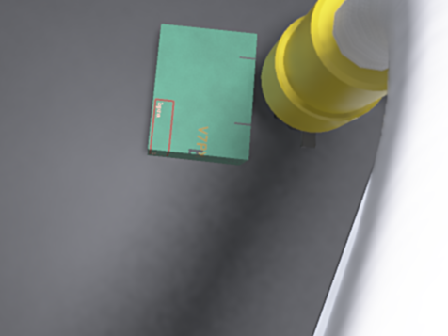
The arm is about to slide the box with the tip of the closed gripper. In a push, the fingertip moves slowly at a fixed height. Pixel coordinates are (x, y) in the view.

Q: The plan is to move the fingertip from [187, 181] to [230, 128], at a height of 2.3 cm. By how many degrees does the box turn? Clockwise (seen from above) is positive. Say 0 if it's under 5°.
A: -26
